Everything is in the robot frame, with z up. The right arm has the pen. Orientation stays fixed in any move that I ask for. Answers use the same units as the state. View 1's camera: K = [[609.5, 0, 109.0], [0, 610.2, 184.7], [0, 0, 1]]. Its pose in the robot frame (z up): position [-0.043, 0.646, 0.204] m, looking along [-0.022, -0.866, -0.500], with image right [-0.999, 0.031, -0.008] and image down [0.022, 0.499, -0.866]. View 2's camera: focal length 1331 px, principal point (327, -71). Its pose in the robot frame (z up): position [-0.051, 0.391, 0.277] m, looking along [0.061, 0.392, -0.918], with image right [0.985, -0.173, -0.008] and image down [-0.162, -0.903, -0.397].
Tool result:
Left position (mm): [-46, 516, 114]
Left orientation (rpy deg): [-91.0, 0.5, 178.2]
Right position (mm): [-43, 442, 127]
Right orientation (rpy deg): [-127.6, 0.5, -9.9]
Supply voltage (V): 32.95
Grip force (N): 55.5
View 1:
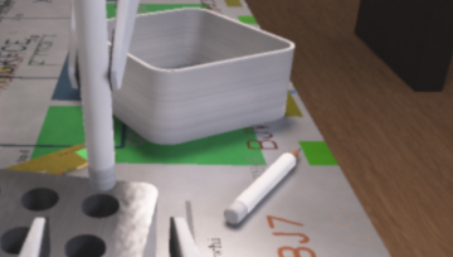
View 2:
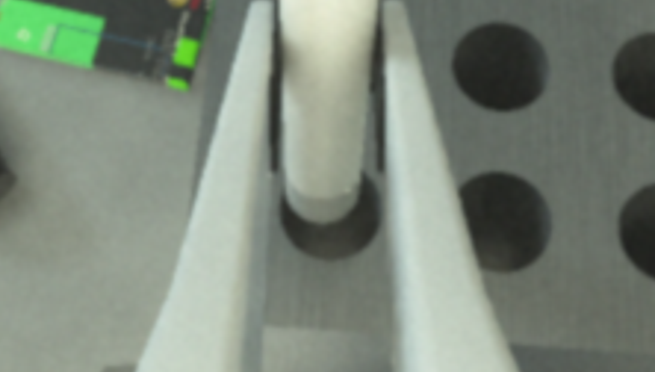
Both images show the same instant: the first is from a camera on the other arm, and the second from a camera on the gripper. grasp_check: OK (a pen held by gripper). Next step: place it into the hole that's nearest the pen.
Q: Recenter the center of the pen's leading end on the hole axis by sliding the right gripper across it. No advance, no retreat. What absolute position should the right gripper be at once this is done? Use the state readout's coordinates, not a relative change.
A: [-42, 442, 127]
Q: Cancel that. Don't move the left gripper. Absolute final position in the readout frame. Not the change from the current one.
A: [-46, 516, 114]
